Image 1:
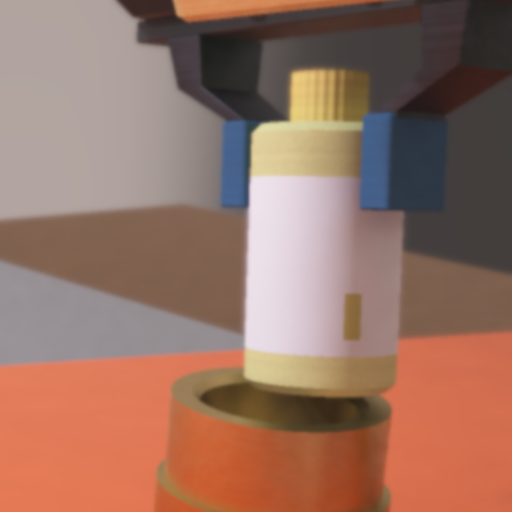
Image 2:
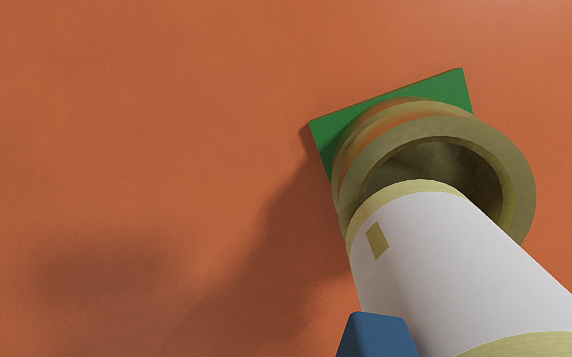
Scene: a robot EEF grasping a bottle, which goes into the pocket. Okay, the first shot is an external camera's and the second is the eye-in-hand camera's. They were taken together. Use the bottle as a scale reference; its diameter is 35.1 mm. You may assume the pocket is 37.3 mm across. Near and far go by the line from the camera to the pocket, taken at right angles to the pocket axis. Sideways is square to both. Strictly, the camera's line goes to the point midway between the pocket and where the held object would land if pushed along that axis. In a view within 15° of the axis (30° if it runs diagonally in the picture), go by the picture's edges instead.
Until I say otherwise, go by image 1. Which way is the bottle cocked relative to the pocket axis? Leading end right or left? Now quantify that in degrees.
3° right
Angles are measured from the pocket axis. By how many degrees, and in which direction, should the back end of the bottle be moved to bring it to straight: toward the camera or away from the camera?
9°, toward the camera
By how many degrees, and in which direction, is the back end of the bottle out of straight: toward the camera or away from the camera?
9°, away from the camera
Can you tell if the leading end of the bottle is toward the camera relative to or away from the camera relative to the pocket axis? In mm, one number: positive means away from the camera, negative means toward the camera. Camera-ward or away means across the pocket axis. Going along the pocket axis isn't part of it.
2
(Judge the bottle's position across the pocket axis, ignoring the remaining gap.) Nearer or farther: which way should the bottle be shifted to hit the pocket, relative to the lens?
Nearer
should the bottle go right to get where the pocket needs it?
no
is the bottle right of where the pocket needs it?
yes
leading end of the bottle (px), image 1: (319, 387)
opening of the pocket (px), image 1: (280, 397)
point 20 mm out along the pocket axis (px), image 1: (287, 315)
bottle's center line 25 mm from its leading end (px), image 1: (322, 281)
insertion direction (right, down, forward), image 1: [-0.05, 0.97, 0.23]
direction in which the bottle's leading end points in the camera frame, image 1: [-0.02, 1.00, 0.07]
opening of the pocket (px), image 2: (432, 210)
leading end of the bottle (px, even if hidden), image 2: (408, 234)
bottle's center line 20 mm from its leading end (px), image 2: (437, 283)
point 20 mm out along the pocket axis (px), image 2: (457, 245)
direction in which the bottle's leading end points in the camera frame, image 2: [0.01, -0.39, 0.92]
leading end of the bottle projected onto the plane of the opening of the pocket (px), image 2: (406, 230)
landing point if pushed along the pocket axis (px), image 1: (317, 398)
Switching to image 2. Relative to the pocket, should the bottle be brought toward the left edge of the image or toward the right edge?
It should be brought toward the right edge.
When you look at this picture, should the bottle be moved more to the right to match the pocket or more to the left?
right
